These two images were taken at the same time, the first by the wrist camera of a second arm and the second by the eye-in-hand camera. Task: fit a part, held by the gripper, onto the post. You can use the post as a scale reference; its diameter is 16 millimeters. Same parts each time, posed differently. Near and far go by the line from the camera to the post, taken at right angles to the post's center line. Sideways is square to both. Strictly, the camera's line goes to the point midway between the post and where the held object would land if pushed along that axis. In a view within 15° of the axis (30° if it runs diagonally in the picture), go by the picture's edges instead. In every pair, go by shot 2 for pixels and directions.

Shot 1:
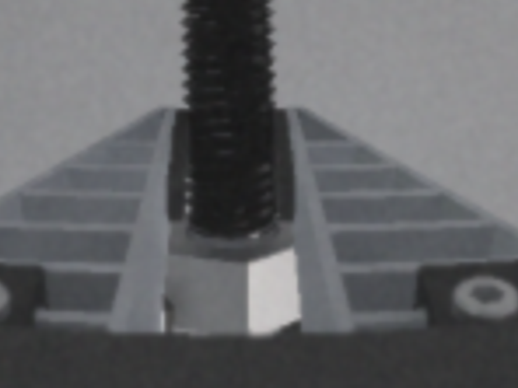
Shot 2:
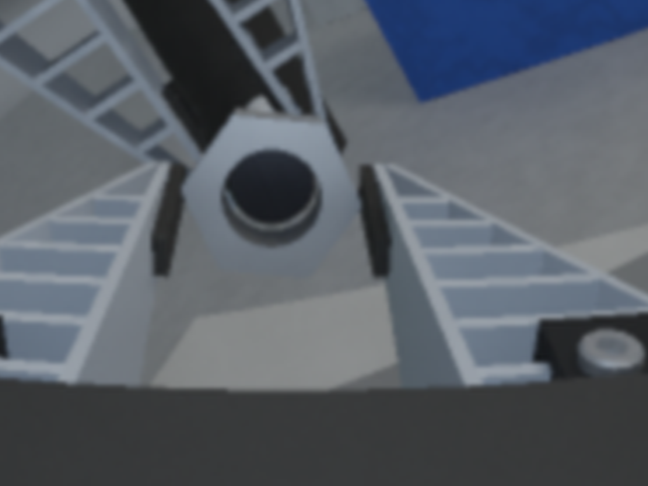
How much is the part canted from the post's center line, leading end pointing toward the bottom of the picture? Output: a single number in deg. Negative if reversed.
0
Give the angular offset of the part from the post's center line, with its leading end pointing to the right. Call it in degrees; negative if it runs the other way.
0
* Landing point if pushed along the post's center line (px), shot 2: [271, 183]
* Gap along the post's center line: 1.0 mm

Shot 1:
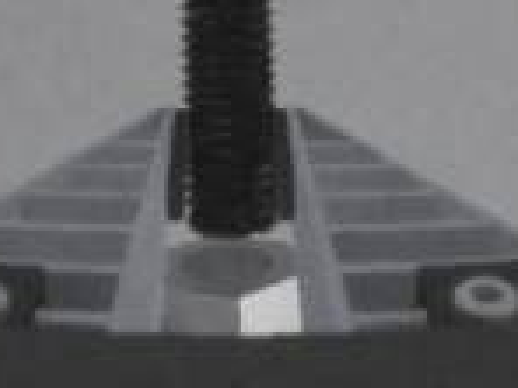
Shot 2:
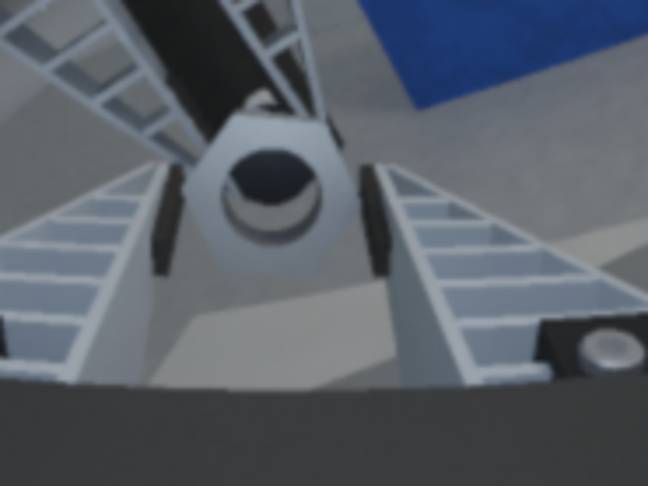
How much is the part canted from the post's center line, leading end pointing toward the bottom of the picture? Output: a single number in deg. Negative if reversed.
+1
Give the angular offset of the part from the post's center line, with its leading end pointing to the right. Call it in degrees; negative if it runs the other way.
0
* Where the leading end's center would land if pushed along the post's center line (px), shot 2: [271, 178]
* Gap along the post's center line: 8.0 mm

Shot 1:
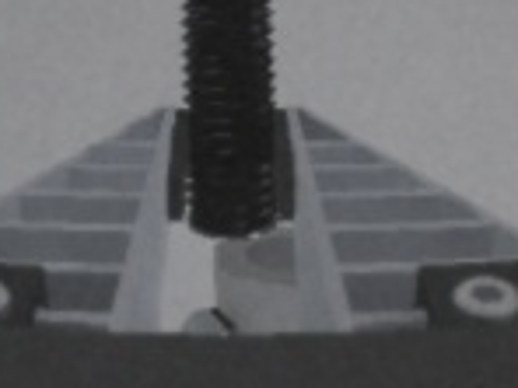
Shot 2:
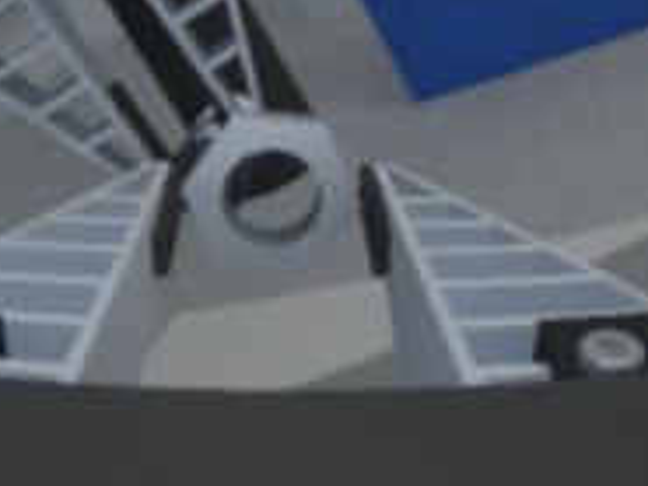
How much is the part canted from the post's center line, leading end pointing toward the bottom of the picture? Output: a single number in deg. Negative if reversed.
0
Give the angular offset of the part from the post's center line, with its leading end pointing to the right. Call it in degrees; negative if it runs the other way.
0
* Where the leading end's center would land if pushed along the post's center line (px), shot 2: [271, 177]
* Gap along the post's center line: 8.1 mm

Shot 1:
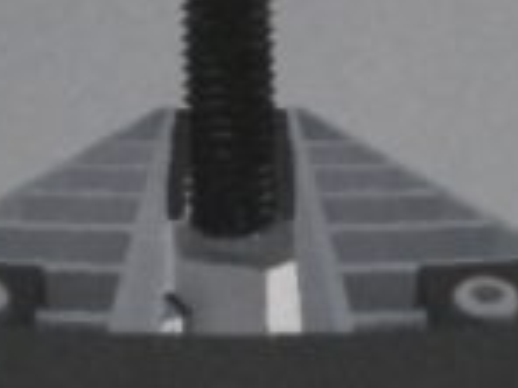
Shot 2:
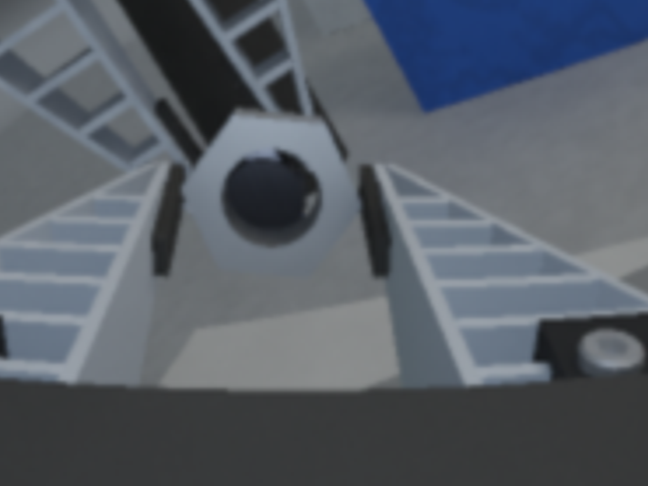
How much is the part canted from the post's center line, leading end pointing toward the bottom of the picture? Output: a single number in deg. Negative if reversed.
-1
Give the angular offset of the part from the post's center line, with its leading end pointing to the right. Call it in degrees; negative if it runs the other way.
0
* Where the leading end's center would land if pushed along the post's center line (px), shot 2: [271, 183]
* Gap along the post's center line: 1.4 mm

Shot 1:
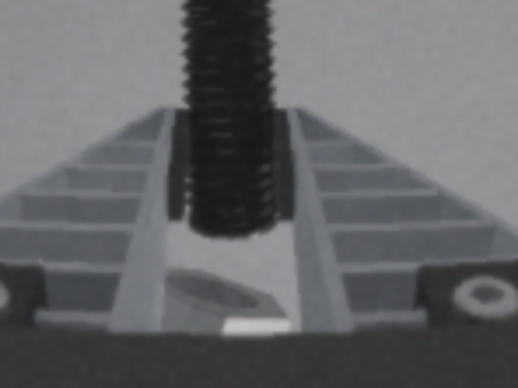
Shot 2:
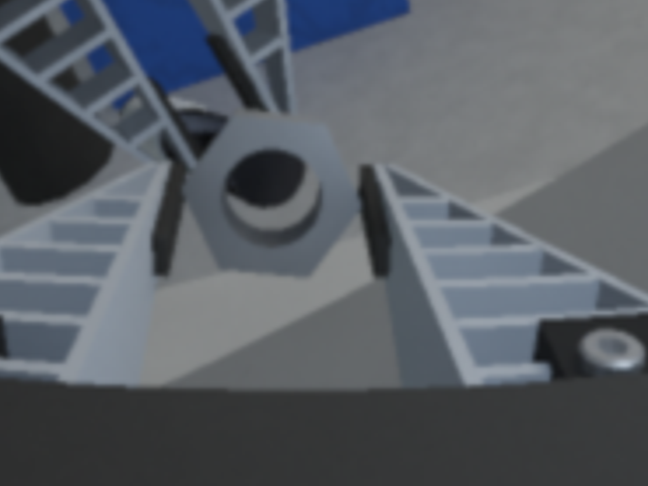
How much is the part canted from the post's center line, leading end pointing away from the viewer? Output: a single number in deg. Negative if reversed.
+19
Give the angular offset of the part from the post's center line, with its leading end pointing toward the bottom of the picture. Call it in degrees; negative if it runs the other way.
-9
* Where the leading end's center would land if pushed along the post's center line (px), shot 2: [249, 175]
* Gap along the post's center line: 11.9 mm
